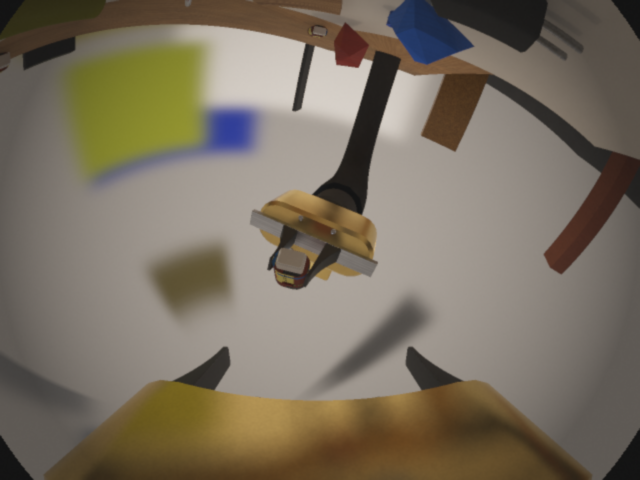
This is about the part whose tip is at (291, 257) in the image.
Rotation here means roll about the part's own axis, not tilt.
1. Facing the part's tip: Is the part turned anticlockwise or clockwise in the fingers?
Anticlockwise
